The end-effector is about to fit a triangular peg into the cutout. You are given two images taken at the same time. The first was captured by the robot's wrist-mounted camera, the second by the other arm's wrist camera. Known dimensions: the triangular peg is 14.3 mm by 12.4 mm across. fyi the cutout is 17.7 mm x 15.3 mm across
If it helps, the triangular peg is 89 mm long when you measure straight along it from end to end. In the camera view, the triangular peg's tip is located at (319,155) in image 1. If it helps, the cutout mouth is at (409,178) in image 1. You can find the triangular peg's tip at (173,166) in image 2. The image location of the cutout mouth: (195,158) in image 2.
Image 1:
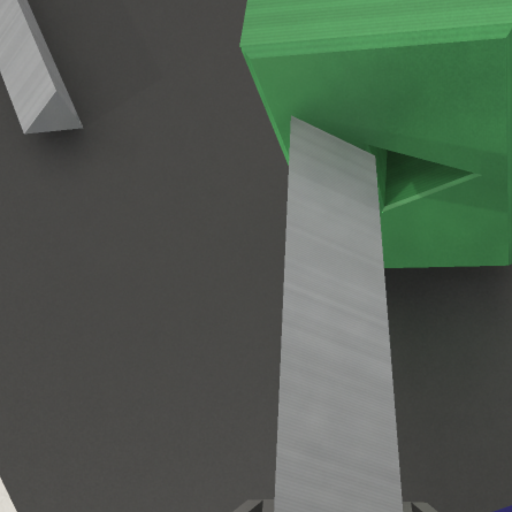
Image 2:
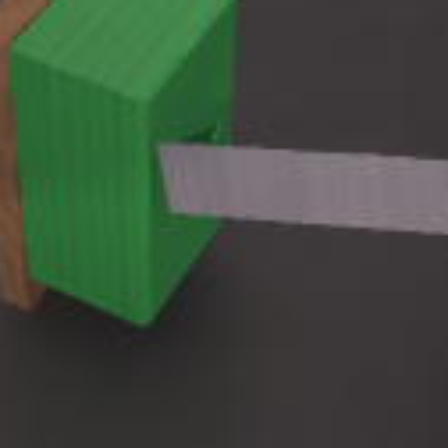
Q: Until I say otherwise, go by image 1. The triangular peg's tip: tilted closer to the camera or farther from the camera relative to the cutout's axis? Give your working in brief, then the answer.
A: If it were straight, the triangular peg would be seen about 55° from end-on
It's seen about 38° from end-on
Its tail end leans 55 - 38 = 17° closer to the camera, so its tip points farther from the camera
Final answer: Farther
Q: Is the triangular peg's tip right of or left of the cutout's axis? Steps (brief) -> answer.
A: Tip at (319,155), cutout at (409,178)
Gap along the axis ≈ 1.9 mm
Pushed straight in, it lands at (320,144)
Its miss has a component of 90.4 px left
Scale that way ≈ 6.53 px/mm
Offset = 90.4 / 6.53 = 13.8 mm
Final answer: Left
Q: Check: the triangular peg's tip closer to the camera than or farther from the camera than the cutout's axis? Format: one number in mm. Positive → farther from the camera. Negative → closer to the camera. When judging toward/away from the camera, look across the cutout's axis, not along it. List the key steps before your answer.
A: Image 1: tip at (319,155), cutout at (409,178)
Image 2: tip at (173,166), cutout at (195,158)
Let g be the gap along the axis, d the offset away from image 1's camera, and s the offset to the right in image 1
s ≈ -13.8 mm
In image 1 it looks -3.1 mm out along the axis: 0.83 g + 0.56 d + 0.04 s = -3.1
In image 2 it looks 2.8 mm across the axis (down is positive): 0.78 d - 0.62 s = 2.8
Solving: g = 1.9 mm, d = -7.4 mm
Final answer: -7.4
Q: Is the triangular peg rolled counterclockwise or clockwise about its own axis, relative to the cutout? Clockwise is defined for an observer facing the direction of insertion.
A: Clockwise
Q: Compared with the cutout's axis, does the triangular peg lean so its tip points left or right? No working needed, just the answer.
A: Left
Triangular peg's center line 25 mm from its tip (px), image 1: (319,277)
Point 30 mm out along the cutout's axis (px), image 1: (402,357)
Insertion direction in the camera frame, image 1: [0.08, -0.87, 0.48]
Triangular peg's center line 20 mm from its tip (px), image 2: (276,173)
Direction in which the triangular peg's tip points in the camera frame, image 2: [-0.94, -0.04, 0.33]
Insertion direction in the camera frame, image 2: [-0.91, -0.33, 0.25]
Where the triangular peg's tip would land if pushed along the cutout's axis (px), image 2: (163,162)
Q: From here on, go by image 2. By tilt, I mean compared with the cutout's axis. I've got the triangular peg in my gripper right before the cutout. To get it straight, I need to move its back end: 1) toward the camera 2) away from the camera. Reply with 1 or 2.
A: 2
